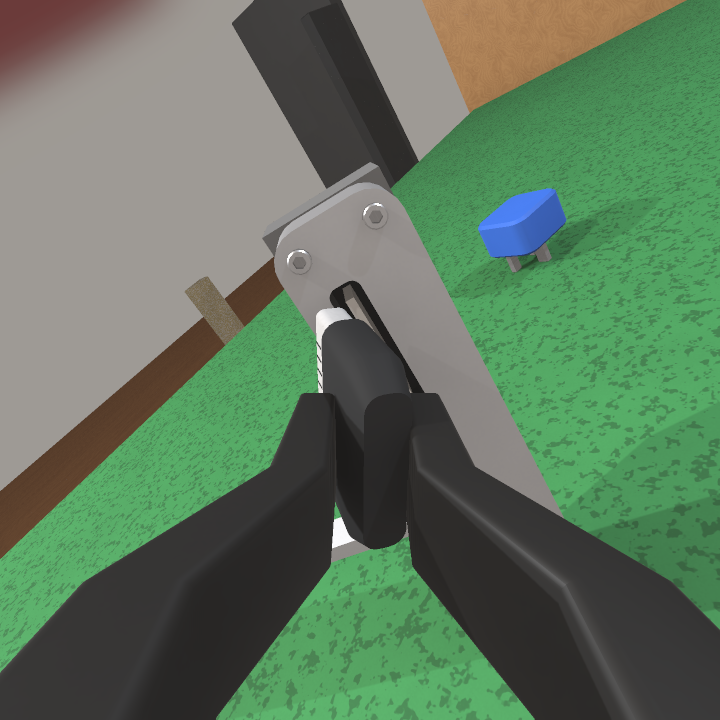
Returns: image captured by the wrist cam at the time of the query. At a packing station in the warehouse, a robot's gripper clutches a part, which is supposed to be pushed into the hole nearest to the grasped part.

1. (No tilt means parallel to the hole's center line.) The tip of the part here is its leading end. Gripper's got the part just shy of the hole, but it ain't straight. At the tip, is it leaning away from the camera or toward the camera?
Toward

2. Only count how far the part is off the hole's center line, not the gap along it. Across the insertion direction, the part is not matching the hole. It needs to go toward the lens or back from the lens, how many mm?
Toward the lens, 4 mm.

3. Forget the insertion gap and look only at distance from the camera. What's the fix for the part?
Move it toward the camera.

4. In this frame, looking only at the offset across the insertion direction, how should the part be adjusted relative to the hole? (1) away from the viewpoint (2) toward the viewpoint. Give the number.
2

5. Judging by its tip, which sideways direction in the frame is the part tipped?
Left

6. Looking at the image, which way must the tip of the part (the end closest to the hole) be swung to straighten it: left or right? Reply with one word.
right

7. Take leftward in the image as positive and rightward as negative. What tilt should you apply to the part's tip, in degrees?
-12°

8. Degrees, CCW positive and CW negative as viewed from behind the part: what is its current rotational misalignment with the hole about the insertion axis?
-30°

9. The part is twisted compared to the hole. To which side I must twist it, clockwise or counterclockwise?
Counterclockwise

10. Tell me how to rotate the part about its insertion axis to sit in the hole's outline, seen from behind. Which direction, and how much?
Counterclockwise, 30 degrees

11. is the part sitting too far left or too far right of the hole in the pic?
too far left

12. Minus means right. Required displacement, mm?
-11 mm
